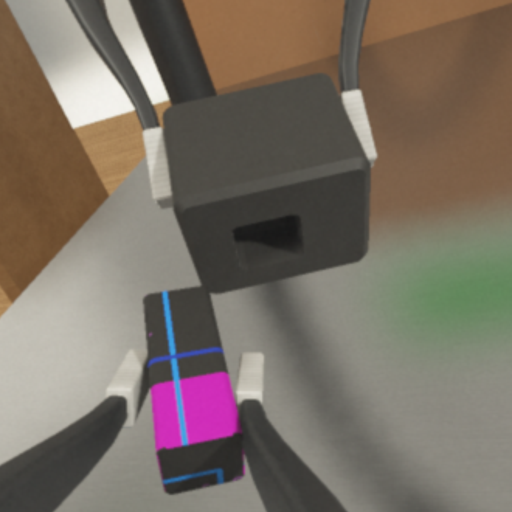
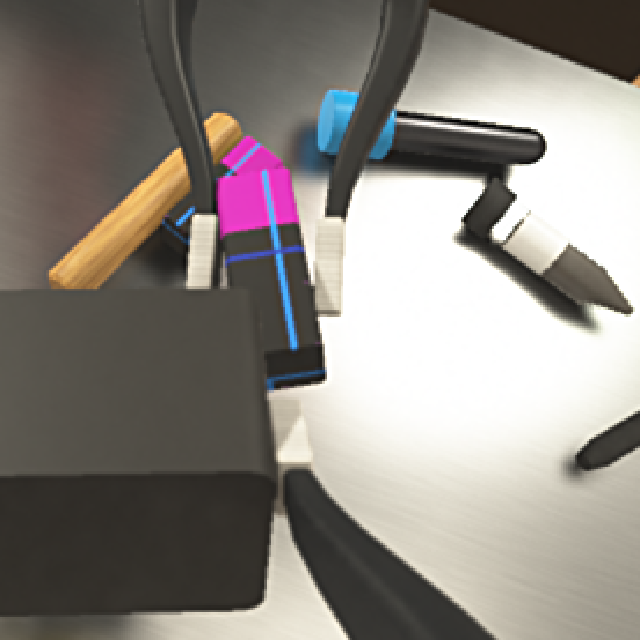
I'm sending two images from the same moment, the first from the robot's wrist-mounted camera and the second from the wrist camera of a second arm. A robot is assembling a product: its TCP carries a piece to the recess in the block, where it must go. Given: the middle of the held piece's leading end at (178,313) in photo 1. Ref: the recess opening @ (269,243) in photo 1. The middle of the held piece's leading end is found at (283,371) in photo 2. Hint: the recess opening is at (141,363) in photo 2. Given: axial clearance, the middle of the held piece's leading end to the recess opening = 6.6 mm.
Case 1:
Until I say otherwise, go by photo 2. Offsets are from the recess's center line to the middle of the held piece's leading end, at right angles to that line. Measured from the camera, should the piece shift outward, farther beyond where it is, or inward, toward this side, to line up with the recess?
Inward
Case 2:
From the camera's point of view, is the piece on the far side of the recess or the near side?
The far side
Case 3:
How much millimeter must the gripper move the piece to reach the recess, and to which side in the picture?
25.0 mm to the left
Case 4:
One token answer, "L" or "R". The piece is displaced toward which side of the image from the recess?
R
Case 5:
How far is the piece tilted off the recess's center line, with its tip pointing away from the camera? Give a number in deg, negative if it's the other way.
13
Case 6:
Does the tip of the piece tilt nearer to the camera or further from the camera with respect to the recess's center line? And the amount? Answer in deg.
13° further
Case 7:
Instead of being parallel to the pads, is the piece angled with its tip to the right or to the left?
Right
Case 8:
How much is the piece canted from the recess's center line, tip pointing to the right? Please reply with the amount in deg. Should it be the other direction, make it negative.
4
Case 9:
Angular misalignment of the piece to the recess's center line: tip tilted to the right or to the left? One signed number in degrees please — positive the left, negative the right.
-4
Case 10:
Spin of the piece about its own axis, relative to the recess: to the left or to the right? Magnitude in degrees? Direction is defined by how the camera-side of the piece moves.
10° left
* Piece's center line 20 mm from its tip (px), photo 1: (188,374)
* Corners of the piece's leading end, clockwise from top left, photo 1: (141,294), (208,283), (213,330), (150,341)
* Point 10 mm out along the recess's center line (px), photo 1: (277,276)
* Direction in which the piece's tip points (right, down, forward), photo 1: [-0.23, -0.59, 0.77]
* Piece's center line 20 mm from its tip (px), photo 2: (269,281)
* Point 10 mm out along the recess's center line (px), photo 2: (144,320)
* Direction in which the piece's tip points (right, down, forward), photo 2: [0.10, 0.79, -0.61]
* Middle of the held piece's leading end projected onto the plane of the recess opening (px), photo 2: (286,399)
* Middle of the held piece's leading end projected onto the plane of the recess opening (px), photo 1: (176,291)
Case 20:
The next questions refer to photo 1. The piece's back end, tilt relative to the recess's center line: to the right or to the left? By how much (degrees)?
3° right
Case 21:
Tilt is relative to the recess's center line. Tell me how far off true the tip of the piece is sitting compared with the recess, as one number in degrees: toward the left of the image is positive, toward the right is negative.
3°
